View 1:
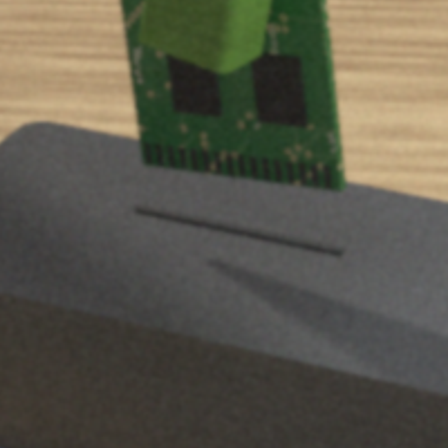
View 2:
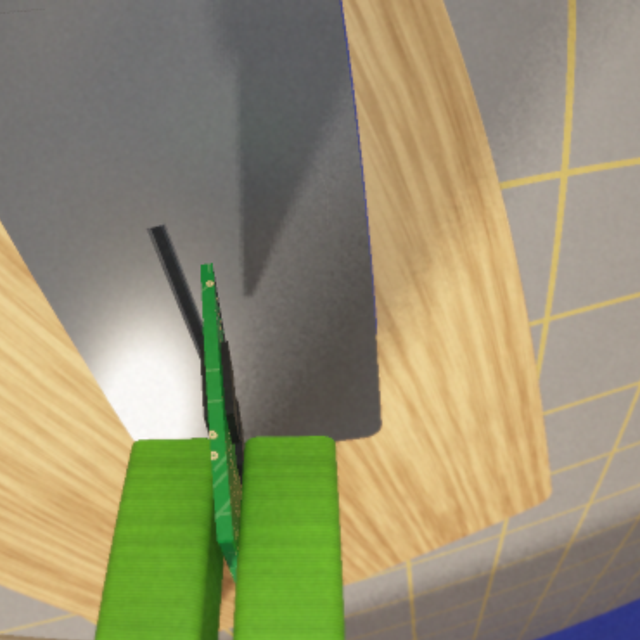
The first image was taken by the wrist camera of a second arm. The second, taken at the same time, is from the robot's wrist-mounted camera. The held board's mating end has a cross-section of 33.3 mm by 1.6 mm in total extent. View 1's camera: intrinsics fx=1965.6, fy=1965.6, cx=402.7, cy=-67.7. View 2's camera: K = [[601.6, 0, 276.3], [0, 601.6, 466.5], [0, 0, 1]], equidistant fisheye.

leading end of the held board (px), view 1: (242, 177)
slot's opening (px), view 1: (236, 230)
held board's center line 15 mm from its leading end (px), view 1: (230, 81)
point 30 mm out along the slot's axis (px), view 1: (245, 45)
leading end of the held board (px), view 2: (220, 338)
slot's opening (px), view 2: (187, 306)
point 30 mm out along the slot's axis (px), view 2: (176, 452)
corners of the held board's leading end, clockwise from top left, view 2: (200, 263), (212, 262), (235, 395), (226, 396)
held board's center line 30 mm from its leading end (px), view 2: (235, 527)
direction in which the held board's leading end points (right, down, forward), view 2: [-0.11, -0.90, 0.41]
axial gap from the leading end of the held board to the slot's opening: 0.0125 m
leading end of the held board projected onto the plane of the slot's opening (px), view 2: (221, 285)
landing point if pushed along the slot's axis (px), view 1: (238, 253)
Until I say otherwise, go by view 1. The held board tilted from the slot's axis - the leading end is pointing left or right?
right
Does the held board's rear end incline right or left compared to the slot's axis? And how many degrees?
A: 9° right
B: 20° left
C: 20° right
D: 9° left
D
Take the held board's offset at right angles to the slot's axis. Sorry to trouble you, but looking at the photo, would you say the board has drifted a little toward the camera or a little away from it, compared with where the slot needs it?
toward
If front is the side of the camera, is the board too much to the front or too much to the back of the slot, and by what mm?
Too much to the front, 7.5 mm.
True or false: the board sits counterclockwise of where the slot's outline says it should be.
False.
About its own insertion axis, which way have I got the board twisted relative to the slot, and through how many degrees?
Clockwise, through 8 degrees.
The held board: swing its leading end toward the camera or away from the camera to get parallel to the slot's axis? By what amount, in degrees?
away, 1°
